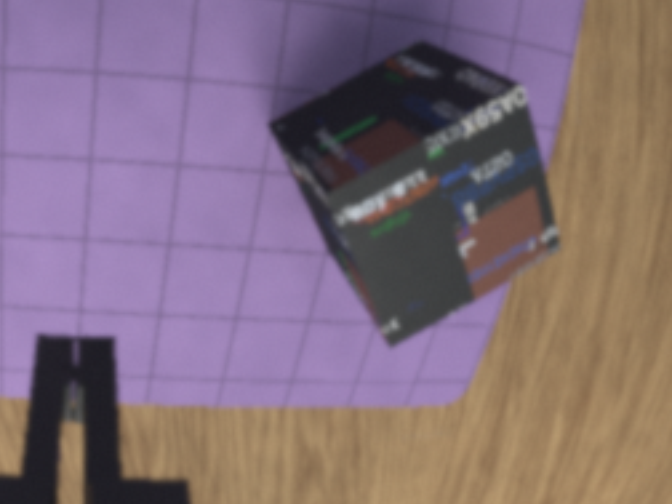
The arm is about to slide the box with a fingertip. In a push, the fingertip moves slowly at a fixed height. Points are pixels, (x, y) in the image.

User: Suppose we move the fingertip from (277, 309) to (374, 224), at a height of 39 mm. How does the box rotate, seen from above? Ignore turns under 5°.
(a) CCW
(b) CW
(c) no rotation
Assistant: c
